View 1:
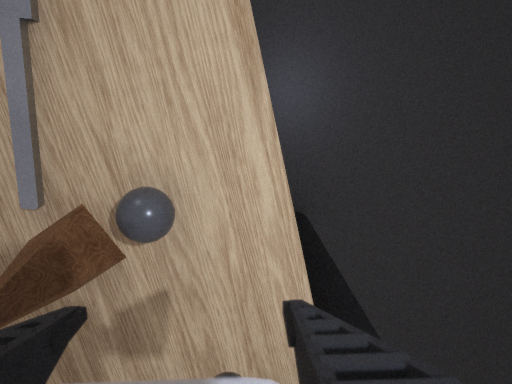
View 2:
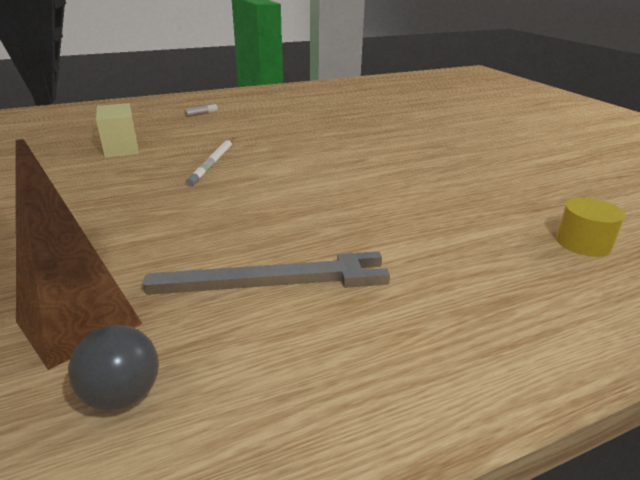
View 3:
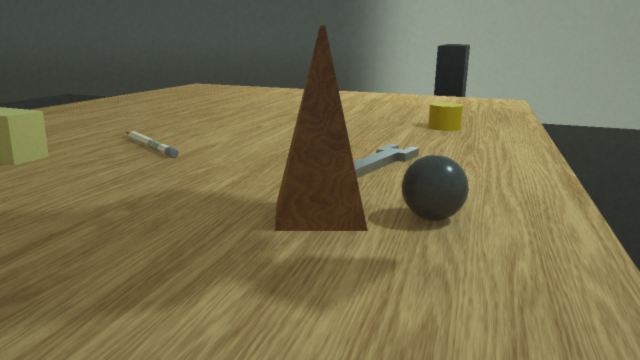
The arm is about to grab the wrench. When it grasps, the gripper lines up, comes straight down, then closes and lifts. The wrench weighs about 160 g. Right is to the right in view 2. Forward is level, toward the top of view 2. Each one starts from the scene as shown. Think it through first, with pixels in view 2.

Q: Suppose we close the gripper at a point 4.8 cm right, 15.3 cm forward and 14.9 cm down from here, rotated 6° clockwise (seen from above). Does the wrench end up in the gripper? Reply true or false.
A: Open fingertips: (272, 249) and (274, 300)
Their height above the table: 0.5 cm
Way in: clear.
The fingers overlap it by 0.3 cm from their tips.
Width at the pads: 1.2 cm
Once gripped, the pads press on it head-on.
Weight: about 160 g
Center of mass: (279, 274), 0.4 cm horizontally from the middle of where it's gripped
The pads can hold that.
Answer: true

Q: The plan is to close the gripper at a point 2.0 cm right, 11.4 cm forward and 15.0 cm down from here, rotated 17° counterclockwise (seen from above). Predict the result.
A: Open fingertips: (208, 284) and (241, 340)
Their height above the table: 0.4 cm
Way in: a finger hits the wrench at (204, 280).
Answer: A finger hits the wrench on the way in.

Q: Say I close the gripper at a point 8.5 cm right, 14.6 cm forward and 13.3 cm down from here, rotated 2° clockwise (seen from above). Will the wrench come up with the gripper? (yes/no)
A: Open fingertips: (320, 236) and (337, 287)
Their height above the table: 2.1 cm
Way in: clear.
Between the pads: nothing. They close 1.3 cm short of it.
Answer: no

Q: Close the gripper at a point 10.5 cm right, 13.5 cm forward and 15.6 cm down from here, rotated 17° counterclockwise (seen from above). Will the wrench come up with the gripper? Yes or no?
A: Open fingertips: (334, 275) and (384, 325)
Their height above the table: -0.2 cm
Way in: a finger hits the wrench at (332, 262).
Answer: No

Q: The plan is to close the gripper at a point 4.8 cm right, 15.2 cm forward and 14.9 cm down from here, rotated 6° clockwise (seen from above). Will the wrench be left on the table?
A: Open fingertips: (273, 250) and (275, 302)
Their height above the table: 0.5 cm
Way in: clear.
The fingers overlap it by 0.3 cm from their tips.
Width at the pads: 1.3 cm
Once gripped, the pads press on it head-on.
Weight: about 160 g
Center of mass: (279, 274), 0.3 cm horizontally from the middle of where it's gripped
The pads can hold that.
Answer: No.

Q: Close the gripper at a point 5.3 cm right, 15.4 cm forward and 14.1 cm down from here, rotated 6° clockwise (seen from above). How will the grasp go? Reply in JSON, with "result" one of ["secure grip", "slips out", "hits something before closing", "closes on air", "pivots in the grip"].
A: Open fingertips: (278, 239) and (281, 289)
Their height above the table: 1.3 cm
Way in: clear.
Between the pads: nothing. They close 0.5 cm short of it.
Answer: {"result": "closes on air"}
